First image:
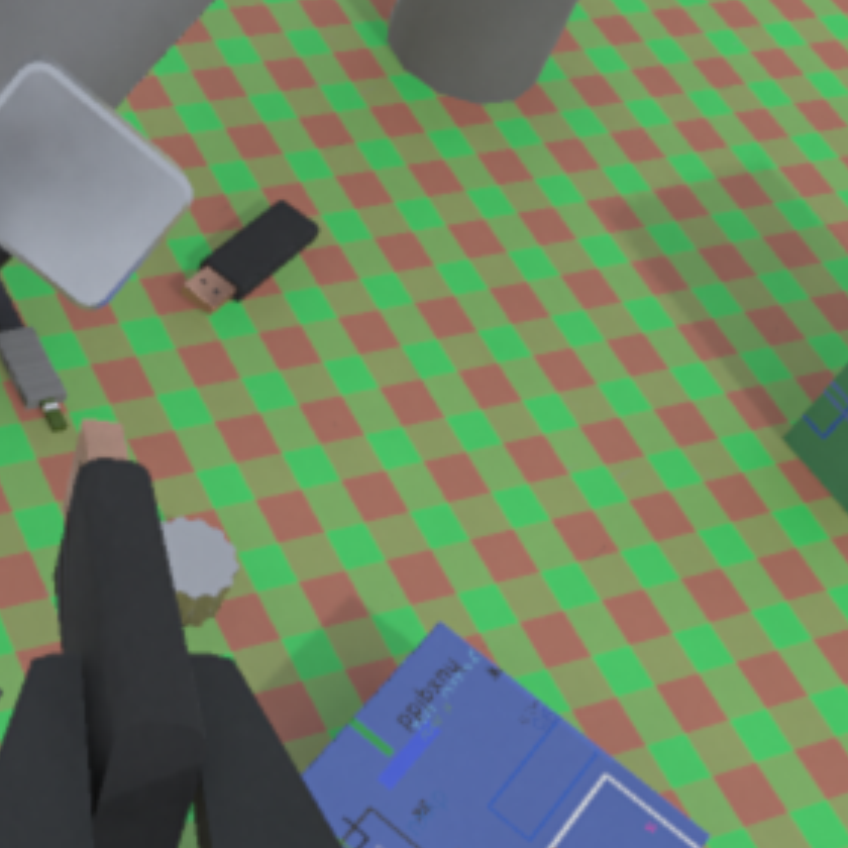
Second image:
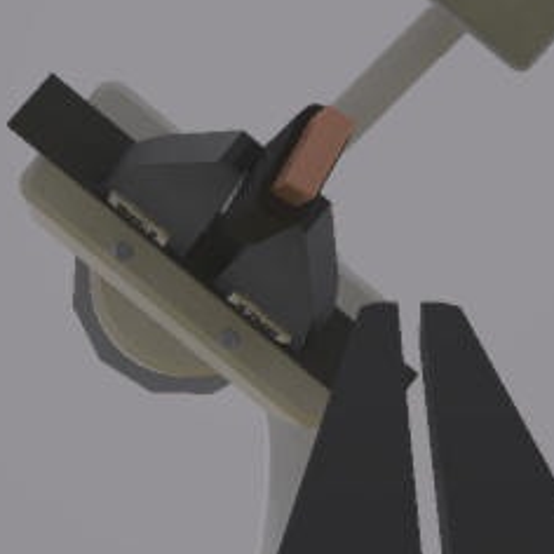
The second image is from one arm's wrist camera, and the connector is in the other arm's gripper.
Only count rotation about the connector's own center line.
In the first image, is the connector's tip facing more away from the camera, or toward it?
away

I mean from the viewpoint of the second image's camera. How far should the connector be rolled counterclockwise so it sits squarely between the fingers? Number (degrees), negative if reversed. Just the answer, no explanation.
-10

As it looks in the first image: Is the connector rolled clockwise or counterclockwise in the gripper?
clockwise

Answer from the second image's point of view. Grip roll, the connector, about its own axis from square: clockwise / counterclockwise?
counterclockwise

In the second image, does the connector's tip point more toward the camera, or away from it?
toward
